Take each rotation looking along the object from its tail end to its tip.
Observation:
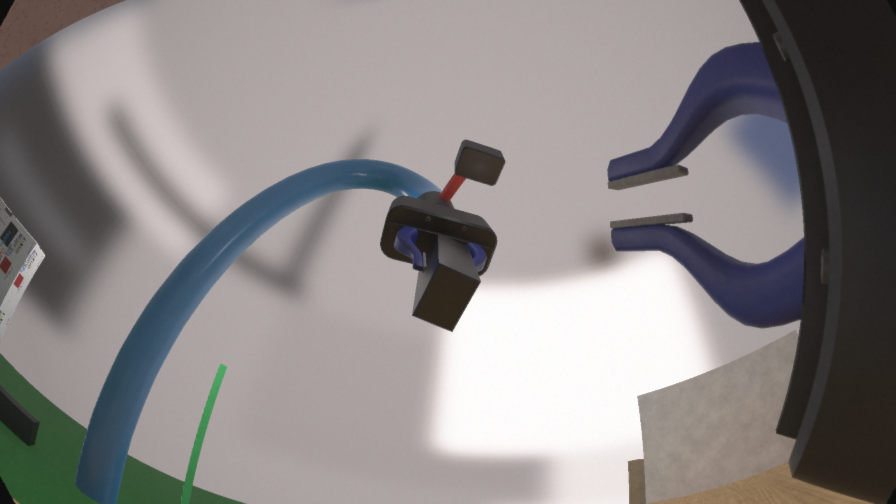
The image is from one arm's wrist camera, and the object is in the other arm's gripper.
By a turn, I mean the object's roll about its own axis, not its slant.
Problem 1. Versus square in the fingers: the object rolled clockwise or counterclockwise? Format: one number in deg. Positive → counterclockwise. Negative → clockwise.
10
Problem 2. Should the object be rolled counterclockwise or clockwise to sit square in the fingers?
Clockwise
